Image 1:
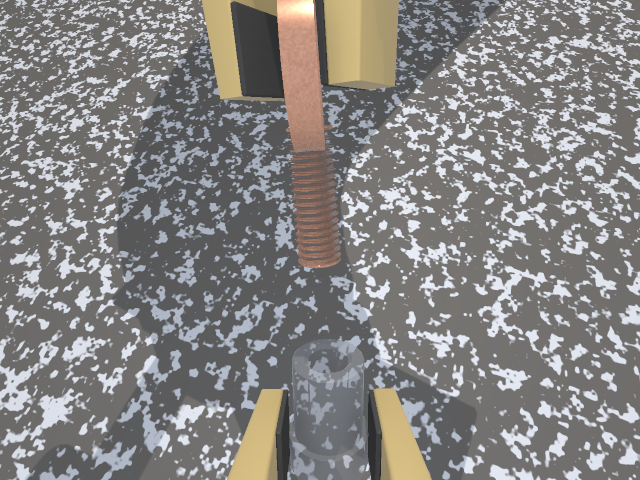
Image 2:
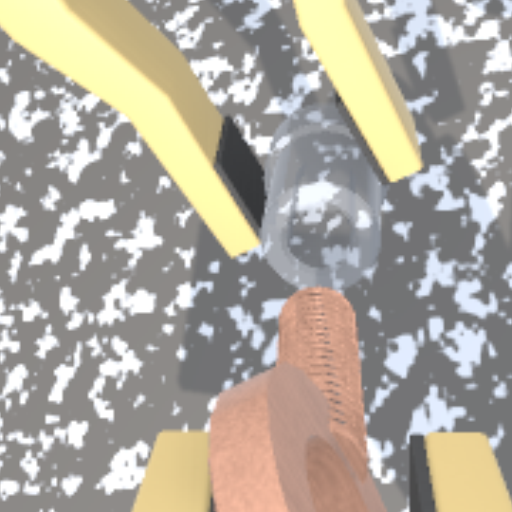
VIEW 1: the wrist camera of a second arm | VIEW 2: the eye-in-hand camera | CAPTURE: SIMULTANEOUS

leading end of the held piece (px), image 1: (319, 260)
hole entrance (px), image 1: (327, 357)
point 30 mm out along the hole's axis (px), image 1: (327, 244)
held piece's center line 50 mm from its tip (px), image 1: (300, 11)
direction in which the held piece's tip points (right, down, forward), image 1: [0.07, 0.95, 0.29]
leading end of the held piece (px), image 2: (317, 320)
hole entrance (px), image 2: (320, 239)
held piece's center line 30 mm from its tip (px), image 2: (319, 473)
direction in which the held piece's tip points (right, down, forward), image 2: [0.05, -0.21, 0.98]
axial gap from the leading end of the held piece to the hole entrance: 26.5 mm
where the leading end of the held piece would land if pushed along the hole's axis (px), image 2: (325, 226)
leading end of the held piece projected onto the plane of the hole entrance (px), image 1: (321, 361)

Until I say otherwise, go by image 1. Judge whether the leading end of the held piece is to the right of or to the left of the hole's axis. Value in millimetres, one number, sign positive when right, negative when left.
-1.7

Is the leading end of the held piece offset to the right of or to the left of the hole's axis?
left

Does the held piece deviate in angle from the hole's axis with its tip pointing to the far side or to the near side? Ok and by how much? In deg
far side, 0.3°

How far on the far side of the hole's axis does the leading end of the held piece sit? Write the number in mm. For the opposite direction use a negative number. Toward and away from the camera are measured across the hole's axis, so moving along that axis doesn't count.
-1.5

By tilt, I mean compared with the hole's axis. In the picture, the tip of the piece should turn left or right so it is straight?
left

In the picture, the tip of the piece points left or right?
right
